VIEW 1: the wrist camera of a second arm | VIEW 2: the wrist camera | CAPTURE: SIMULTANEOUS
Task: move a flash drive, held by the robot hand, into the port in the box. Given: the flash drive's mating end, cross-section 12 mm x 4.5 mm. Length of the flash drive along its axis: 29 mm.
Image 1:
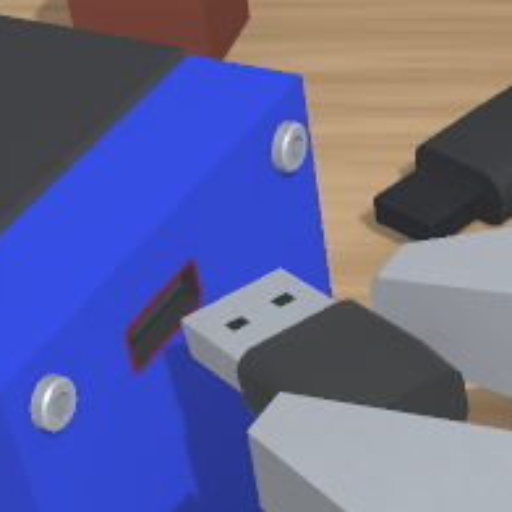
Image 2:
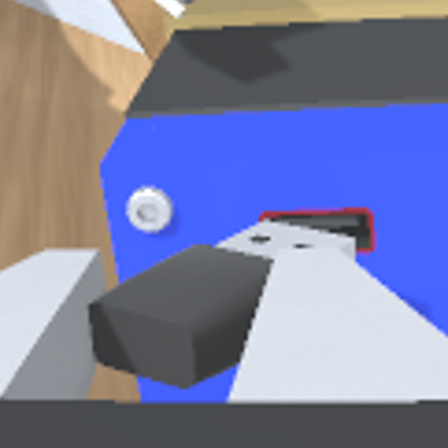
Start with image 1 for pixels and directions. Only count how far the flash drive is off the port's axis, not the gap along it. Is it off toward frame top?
Yes
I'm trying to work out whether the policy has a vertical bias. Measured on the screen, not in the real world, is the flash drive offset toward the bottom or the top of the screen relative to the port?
Top
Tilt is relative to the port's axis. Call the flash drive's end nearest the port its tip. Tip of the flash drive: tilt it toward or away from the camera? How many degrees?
Toward, 25.4°
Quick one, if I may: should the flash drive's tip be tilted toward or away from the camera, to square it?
Toward
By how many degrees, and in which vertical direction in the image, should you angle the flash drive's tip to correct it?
11.9° down
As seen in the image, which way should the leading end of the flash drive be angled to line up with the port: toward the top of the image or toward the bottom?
bottom
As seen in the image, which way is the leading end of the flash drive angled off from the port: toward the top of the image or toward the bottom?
top
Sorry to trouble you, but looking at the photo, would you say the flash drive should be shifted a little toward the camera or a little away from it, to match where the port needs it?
away
